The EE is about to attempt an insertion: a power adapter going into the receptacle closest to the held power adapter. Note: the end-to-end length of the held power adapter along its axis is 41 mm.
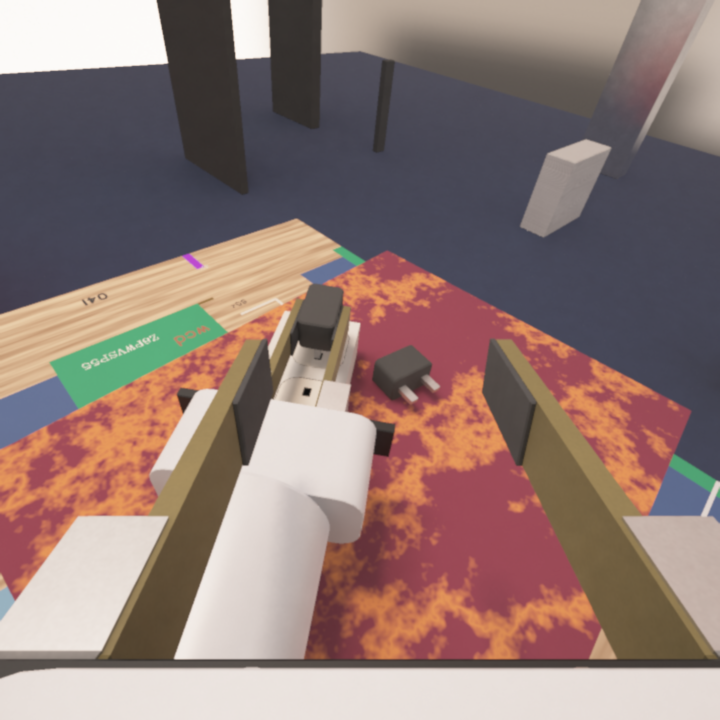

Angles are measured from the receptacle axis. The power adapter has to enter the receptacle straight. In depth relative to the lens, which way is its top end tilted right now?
Toward the lens

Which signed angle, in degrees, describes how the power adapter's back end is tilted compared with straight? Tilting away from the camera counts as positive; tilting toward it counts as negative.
-8°

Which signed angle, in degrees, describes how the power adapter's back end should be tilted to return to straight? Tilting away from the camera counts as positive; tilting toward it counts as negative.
+8°
